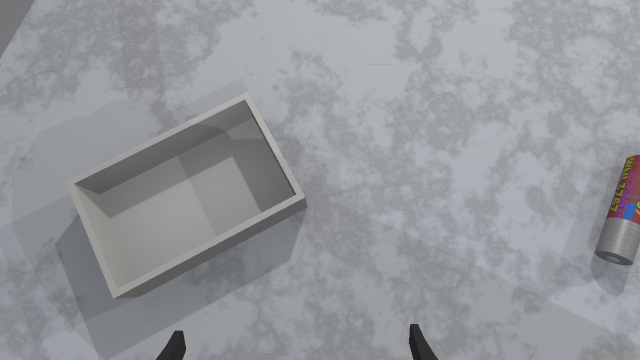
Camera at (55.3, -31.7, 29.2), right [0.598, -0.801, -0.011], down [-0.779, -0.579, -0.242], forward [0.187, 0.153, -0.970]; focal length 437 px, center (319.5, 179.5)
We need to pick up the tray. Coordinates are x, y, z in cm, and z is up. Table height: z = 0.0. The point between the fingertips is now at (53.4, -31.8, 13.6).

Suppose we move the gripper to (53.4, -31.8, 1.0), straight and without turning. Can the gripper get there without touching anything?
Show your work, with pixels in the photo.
Path of the gripper's tip: (296, 336) to (309, 314)
Height above the table: 13.6 cm to 1.0 cm
Nothing is in the way.
Answer: Yes.
